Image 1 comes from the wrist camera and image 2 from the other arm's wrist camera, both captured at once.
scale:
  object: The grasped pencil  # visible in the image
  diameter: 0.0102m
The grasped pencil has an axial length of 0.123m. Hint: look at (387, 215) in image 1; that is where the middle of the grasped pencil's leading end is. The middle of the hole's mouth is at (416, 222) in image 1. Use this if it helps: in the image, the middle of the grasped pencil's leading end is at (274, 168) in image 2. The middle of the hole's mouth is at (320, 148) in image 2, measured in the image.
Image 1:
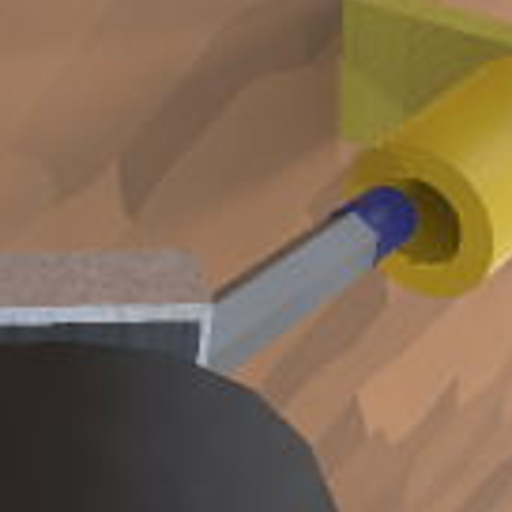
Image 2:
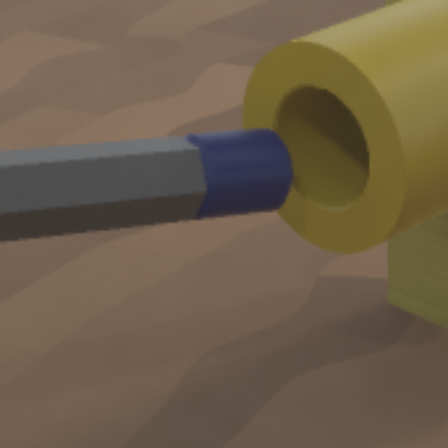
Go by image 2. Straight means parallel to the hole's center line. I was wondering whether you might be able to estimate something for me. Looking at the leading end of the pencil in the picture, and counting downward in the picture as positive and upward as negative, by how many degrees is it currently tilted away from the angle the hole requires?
+15°
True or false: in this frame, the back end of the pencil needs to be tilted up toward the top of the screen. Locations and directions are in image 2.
False
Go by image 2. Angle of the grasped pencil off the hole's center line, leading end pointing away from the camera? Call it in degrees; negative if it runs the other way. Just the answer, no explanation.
-8
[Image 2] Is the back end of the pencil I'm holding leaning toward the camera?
No.
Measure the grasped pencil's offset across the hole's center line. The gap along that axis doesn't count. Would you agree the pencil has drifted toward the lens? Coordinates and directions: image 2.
No
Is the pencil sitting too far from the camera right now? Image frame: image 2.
Yes
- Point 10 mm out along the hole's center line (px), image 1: (375, 255)
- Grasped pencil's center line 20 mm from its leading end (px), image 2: (127, 183)
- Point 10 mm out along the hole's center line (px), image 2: (262, 173)
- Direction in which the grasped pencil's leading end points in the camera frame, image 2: [0.88, -0.04, 0.47]
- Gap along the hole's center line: 4.6 mm
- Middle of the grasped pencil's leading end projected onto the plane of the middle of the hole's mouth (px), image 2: (301, 157)
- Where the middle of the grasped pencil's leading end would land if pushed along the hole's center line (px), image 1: (406, 200)
